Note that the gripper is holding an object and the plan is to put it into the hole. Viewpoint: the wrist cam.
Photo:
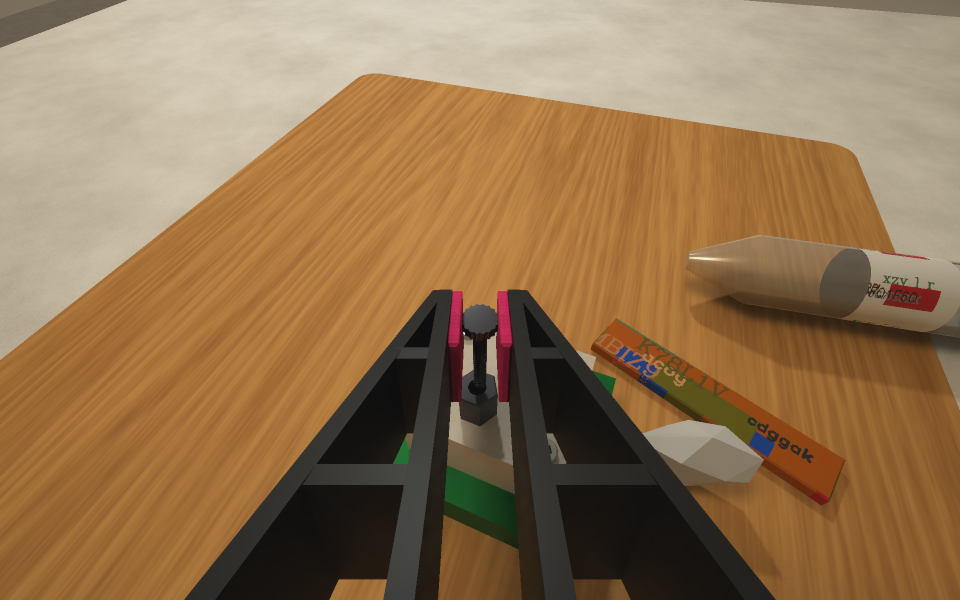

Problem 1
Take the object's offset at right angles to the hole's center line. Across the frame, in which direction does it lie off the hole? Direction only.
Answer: right
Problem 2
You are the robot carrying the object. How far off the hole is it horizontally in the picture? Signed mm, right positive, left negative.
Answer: +0.6 mm
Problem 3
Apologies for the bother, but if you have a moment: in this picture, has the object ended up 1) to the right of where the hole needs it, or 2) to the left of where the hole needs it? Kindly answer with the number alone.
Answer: 1
